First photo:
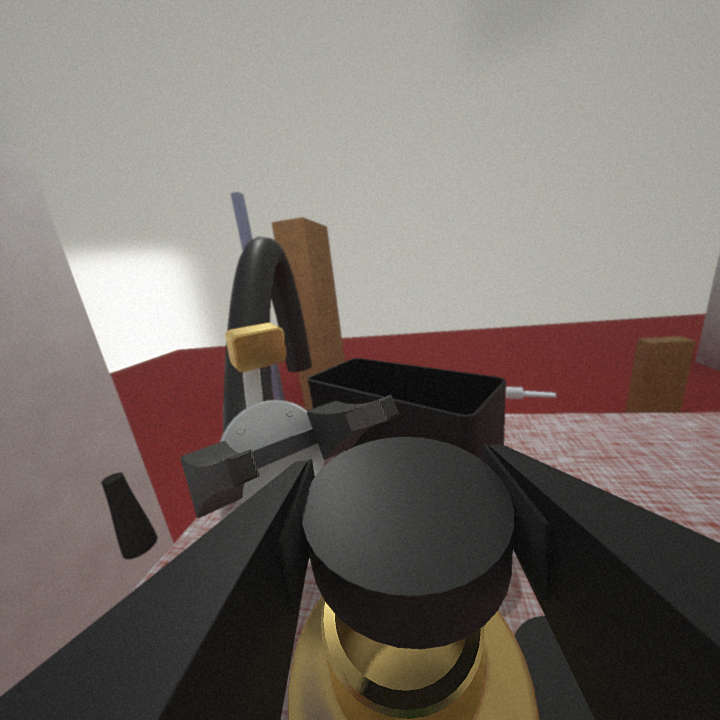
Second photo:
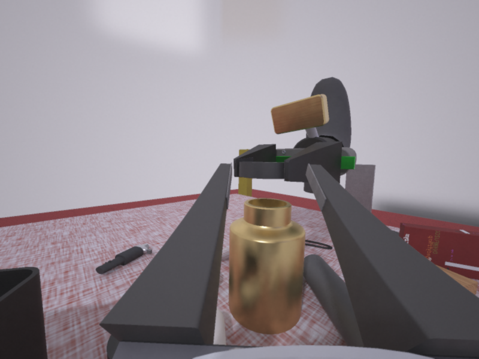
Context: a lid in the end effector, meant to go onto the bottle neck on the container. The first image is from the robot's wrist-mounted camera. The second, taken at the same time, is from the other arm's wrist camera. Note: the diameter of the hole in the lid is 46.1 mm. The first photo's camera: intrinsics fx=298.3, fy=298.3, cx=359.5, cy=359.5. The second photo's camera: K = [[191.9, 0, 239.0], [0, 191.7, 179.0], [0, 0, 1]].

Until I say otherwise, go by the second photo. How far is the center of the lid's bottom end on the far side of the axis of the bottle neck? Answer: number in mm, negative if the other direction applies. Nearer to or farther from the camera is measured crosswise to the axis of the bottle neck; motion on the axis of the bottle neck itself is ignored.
1.8

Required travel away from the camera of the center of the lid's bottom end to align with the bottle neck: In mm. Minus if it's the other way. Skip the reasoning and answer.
-1.8

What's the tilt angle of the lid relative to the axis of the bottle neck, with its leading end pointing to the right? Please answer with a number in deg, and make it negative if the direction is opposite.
0

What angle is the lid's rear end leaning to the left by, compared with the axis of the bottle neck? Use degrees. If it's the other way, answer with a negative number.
0
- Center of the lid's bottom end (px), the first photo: (405, 534)
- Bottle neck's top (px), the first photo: (399, 603)
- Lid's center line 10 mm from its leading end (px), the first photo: (403, 503)
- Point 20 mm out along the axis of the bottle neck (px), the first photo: (393, 548)
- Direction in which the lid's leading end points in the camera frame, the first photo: [0.11, 0.95, 0.29]
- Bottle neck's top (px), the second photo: (267, 202)
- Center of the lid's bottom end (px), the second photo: (264, 176)
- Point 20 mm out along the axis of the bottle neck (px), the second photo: (268, 181)
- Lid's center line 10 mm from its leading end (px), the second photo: (265, 166)
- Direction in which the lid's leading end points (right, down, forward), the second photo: [-0.02, 0.99, 0.10]
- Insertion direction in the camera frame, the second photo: [-0.02, 0.99, 0.10]
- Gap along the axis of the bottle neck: 24.5 mm
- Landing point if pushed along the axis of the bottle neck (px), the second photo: (264, 202)
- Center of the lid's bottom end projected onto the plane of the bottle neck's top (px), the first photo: (411, 602)

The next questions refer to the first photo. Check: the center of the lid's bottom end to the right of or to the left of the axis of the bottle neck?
Right

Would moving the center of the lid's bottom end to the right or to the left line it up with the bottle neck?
Left
